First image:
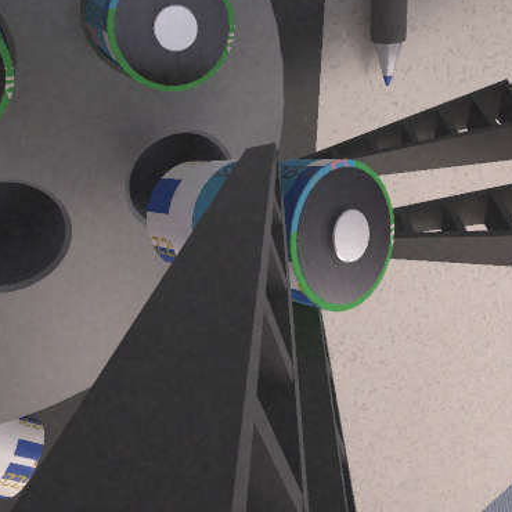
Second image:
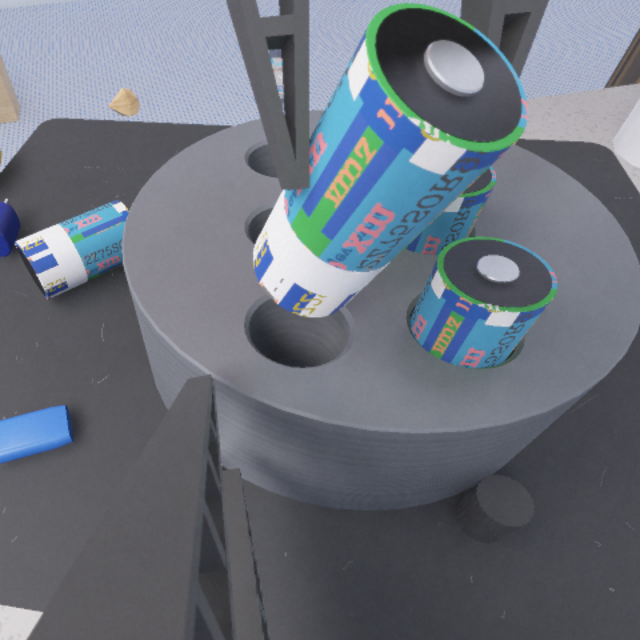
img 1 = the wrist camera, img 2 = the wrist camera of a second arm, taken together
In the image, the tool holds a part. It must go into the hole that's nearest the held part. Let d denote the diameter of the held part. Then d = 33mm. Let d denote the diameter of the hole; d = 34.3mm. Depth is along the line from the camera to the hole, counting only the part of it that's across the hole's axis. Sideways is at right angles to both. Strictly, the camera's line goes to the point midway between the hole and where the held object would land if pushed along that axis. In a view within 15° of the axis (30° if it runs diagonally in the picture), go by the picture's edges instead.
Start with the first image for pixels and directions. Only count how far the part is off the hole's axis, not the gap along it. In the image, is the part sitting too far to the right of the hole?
No

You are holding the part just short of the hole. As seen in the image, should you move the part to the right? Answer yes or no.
Yes

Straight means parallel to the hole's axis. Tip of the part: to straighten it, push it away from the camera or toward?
Toward

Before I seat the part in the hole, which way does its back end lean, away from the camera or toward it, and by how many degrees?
Toward the camera, by 9 degrees.

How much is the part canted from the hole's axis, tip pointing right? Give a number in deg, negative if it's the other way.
-22

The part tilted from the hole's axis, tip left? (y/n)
yes
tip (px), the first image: (197, 215)
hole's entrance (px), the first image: (182, 183)
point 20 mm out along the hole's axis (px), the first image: (204, 209)
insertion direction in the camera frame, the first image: [-0.49, -0.38, 0.78]
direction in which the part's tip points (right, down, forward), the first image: [-0.67, -0.02, 0.74]
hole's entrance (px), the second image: (299, 325)
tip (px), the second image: (304, 268)
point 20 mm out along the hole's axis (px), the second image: (306, 278)
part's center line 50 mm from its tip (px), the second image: (410, 126)
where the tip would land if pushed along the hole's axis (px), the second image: (297, 318)
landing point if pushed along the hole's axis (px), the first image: (174, 187)

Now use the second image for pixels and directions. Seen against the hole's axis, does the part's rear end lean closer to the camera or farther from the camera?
closer

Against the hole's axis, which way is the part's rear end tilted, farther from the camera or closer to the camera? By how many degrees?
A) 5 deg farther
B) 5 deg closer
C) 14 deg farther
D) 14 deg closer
D
